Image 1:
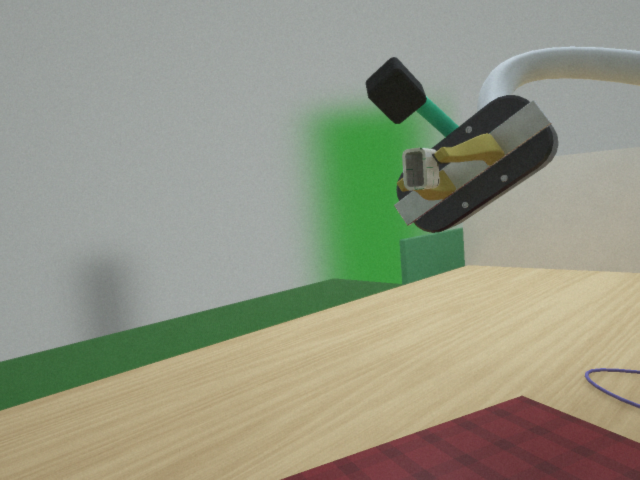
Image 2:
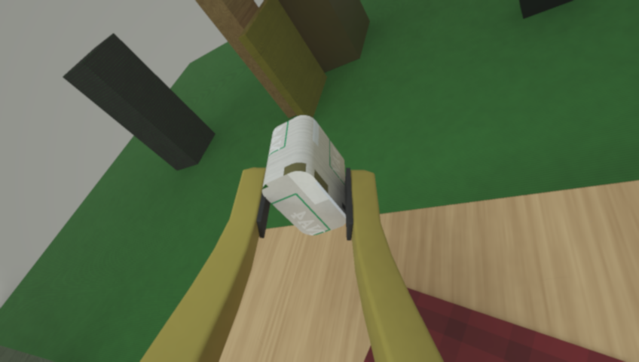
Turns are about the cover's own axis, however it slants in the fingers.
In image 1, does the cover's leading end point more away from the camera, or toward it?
toward
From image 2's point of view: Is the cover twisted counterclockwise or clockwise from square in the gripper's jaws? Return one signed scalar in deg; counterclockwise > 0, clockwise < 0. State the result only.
31
